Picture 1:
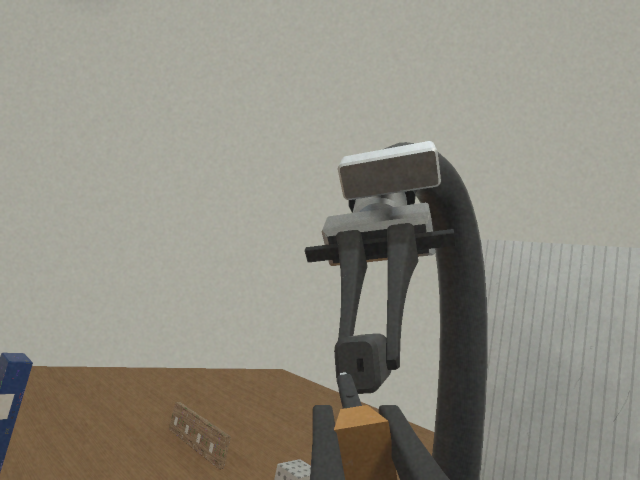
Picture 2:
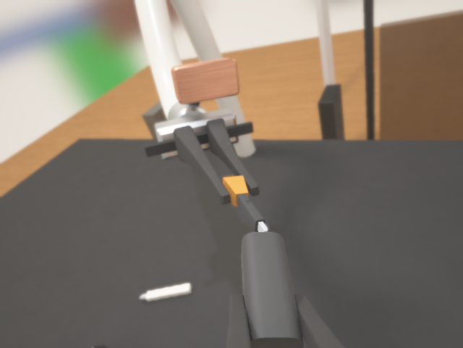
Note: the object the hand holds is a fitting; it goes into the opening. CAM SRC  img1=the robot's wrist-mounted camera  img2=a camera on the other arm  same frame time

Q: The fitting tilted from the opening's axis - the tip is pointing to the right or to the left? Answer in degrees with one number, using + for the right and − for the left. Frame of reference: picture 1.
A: -17

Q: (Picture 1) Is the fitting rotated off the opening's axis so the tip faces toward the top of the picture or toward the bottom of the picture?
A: up

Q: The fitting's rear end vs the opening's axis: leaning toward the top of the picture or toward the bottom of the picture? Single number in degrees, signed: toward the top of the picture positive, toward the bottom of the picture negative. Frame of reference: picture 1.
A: -12

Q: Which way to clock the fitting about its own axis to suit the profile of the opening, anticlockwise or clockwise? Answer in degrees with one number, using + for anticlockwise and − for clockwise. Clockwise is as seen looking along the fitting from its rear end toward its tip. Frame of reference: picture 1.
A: -3

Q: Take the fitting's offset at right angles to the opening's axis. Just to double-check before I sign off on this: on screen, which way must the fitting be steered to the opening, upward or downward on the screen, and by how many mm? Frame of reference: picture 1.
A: Upward, 3.5 mm

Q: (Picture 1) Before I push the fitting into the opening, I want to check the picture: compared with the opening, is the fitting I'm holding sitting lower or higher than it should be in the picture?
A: lower

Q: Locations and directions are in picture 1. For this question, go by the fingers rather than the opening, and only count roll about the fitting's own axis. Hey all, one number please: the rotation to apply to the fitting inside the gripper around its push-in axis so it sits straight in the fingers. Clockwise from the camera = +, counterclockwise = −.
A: 9°

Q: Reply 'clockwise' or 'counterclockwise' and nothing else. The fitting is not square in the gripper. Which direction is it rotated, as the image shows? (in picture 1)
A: counterclockwise
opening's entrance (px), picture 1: [360, 365]
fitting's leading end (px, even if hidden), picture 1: [343, 378]
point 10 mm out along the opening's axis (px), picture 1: [355, 368]
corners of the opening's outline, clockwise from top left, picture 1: [356, 358], [362, 358], [364, 372], [357, 372]
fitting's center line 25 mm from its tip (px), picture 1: [351, 407]
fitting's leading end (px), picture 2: [265, 233]
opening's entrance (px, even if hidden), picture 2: [257, 245]
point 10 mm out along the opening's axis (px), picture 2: [255, 228]
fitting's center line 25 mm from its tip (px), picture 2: [247, 207]
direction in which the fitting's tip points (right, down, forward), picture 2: [0.27, 0.36, -0.89]
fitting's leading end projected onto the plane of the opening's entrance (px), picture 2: [268, 250]
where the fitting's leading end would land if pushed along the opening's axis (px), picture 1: [348, 374]

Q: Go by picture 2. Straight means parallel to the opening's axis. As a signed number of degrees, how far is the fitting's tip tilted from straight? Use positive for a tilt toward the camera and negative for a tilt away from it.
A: +11°
